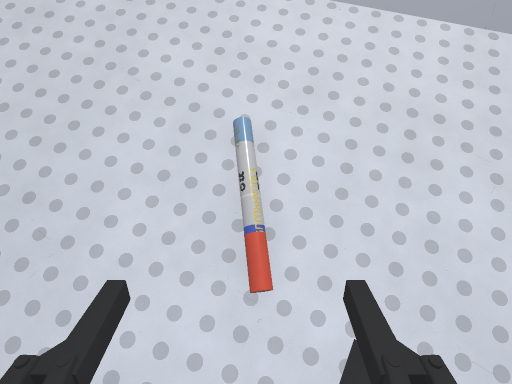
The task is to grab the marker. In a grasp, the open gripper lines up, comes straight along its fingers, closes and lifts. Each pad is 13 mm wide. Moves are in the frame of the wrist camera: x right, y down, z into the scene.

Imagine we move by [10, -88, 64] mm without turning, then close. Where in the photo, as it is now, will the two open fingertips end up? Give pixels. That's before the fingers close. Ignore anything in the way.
[180, 137] and [332, 137]

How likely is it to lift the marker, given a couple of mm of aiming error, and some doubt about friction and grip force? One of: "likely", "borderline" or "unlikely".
unlikely

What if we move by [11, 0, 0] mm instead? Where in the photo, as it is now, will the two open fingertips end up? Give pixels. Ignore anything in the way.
[150, 290] and [366, 290]

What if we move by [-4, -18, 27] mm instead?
[141, 244] and [324, 244]

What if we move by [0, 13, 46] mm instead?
[158, 287] and [324, 287]

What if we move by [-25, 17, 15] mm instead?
[93, 312] and [290, 312]
